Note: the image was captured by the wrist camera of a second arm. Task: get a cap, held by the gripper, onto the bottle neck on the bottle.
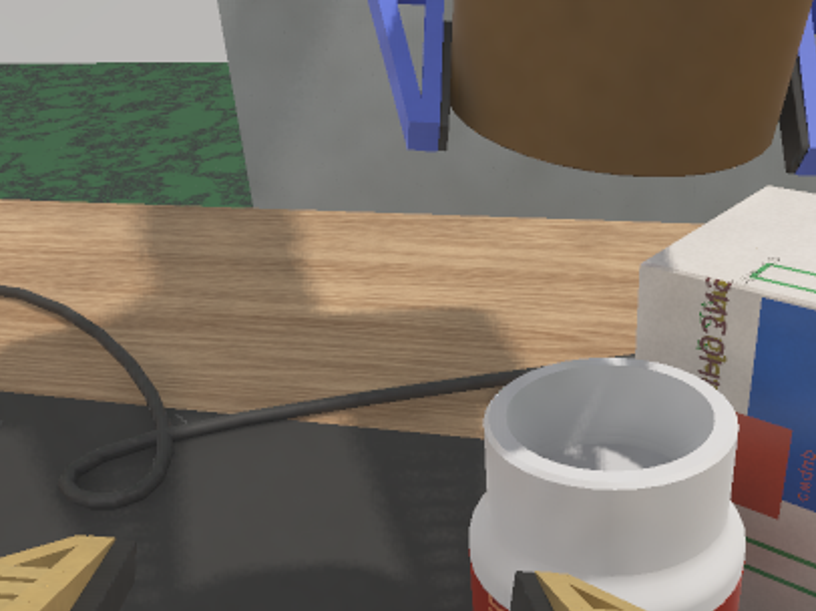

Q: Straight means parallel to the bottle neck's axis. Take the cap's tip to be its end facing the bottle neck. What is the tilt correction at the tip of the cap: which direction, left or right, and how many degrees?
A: Right, 8°
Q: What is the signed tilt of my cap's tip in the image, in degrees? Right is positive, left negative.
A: -8°
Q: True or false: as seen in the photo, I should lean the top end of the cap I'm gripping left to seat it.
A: True
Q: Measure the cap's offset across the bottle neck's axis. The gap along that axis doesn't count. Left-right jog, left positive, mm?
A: -1.3 mm
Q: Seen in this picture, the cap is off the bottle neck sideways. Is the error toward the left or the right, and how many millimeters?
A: Toward the left, 1.3 mm
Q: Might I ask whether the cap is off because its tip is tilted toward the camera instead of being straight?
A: No
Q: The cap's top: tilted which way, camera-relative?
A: Toward the camera.
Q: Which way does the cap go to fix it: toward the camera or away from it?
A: Toward the camera, 8.2 mm.
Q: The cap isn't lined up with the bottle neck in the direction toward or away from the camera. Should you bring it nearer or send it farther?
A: Nearer
